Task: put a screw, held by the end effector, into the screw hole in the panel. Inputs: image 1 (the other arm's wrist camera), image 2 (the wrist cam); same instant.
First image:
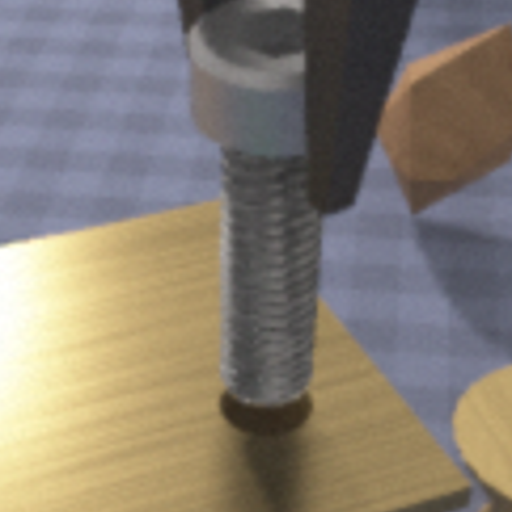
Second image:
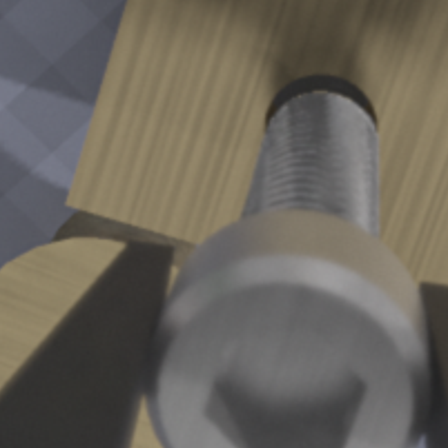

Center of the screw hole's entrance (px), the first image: (265, 404)
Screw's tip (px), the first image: (265, 376)
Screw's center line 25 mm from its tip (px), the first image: (271, 258)
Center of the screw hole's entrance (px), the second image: (320, 128)
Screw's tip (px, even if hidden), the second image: (321, 144)
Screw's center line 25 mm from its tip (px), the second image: (310, 219)
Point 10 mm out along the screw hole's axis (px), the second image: (320, 155)
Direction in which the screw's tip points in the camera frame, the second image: [0.05, -0.17, 0.98]
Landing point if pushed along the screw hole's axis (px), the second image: (321, 128)
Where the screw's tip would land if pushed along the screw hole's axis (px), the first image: (265, 404)
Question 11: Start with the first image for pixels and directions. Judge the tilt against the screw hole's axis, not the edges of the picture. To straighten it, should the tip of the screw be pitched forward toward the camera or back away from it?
The tip should be pitched forward toward the camera.
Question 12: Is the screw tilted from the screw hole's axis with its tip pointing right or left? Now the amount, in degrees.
1° left
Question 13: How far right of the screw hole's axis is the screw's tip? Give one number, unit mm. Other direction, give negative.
-0.1
